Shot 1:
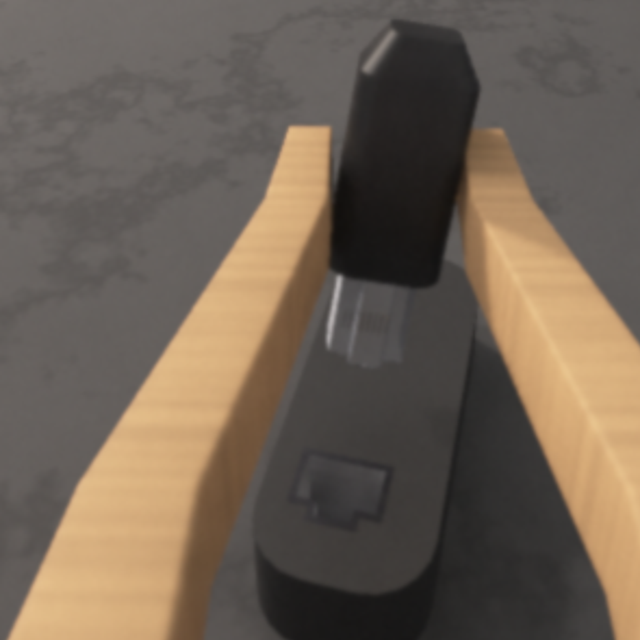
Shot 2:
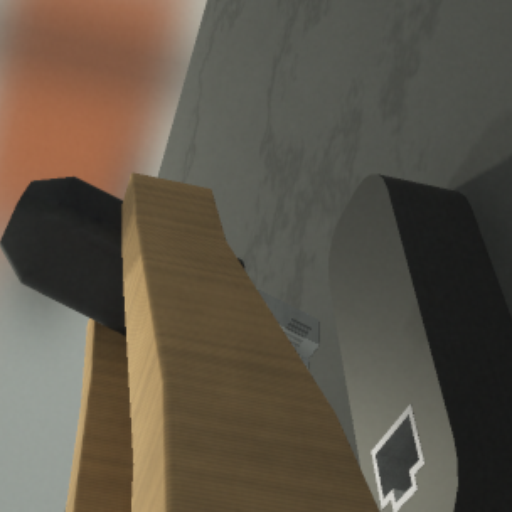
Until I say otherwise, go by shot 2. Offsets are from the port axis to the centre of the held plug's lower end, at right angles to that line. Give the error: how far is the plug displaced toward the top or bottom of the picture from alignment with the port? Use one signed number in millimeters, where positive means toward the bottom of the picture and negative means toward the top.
-12.2 mm
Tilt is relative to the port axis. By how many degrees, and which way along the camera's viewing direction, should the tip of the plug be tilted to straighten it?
3.5° away from the camera
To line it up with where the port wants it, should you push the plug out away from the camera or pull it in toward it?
Pull in
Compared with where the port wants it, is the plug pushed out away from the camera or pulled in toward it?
Pushed out
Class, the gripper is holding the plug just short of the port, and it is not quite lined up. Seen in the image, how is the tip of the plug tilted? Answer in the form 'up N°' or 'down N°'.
down 15.9°
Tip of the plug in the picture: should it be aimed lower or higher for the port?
higher
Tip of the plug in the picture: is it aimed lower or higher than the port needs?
lower
